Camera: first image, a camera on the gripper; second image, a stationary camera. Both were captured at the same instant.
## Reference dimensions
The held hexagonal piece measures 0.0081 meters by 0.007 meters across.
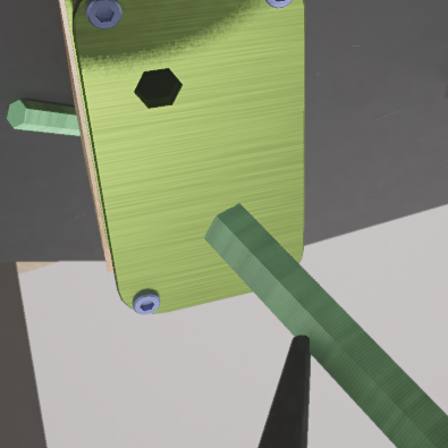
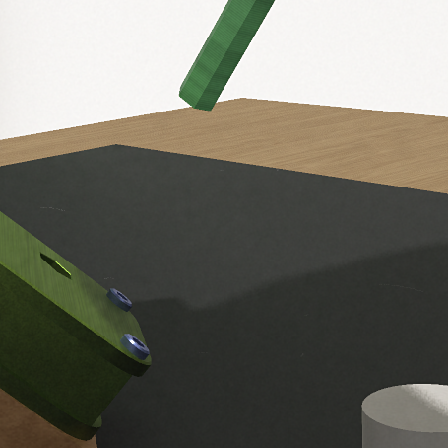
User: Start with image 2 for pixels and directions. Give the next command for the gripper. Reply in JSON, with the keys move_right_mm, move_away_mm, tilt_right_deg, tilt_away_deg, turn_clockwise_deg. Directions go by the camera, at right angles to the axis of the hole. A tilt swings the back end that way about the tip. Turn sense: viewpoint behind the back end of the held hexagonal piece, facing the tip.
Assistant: {"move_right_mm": -1.1, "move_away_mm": 1.9, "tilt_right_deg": 8, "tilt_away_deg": 25, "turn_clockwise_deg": 0}
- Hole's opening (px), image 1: (158, 88)
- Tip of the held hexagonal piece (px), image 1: (226, 224)
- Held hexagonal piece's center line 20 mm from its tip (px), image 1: (316, 319)
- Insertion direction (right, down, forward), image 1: [-0.36, -0.54, 0.76]
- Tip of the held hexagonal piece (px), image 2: (195, 99)
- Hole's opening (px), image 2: (56, 266)
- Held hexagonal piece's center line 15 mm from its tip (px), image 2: (230, 36)
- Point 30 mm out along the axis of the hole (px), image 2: (149, 148)
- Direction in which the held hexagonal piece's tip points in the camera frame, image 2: [-0.43, 0.75, 0.50]
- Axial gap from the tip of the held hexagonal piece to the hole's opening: 43.1 mm
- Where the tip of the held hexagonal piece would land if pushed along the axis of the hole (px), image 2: (59, 270)
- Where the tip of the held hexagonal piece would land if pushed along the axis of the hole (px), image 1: (169, 83)
